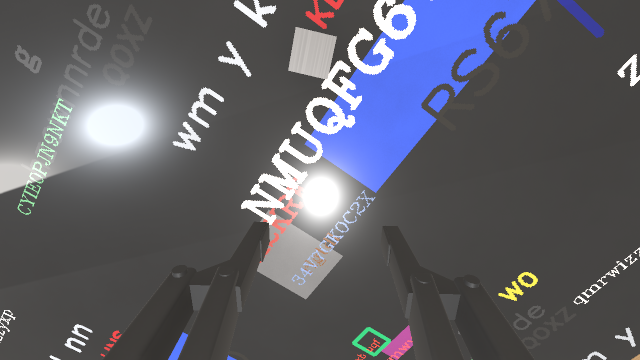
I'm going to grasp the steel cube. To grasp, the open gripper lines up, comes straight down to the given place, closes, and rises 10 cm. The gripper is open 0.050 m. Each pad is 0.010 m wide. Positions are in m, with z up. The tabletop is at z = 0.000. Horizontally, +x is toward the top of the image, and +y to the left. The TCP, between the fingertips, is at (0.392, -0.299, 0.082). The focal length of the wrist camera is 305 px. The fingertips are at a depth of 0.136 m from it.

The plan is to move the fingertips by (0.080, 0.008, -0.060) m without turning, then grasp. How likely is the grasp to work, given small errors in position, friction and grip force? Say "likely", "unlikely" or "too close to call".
too close to call
